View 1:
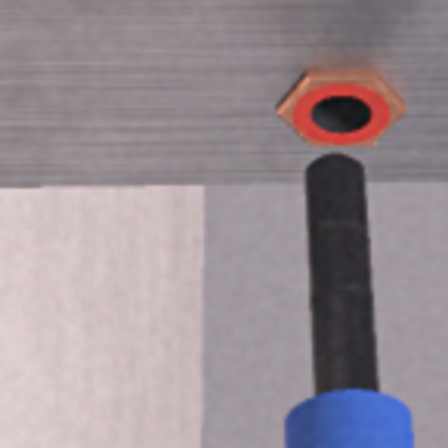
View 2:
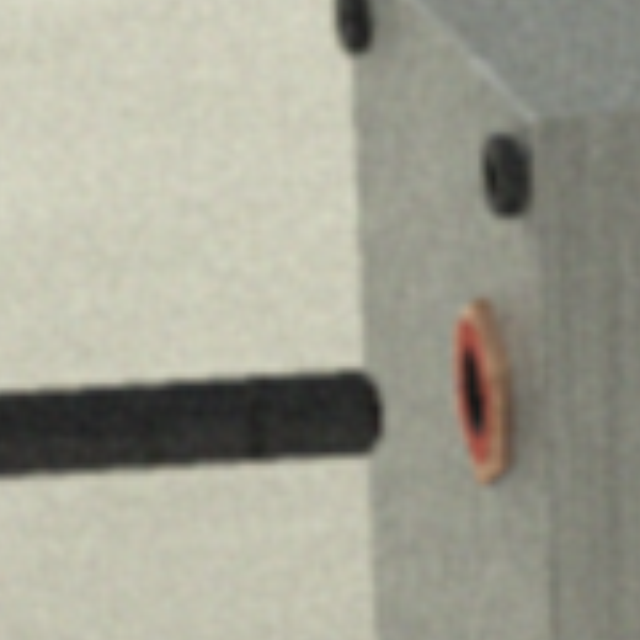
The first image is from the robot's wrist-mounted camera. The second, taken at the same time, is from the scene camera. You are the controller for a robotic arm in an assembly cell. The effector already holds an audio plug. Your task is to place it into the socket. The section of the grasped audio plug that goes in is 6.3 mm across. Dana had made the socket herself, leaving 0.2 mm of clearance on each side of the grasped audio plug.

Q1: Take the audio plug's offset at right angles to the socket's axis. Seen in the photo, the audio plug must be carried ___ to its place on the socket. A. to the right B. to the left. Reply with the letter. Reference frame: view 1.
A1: A

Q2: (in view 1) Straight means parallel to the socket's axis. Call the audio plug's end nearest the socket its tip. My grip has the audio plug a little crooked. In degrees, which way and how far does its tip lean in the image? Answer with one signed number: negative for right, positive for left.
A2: 2°
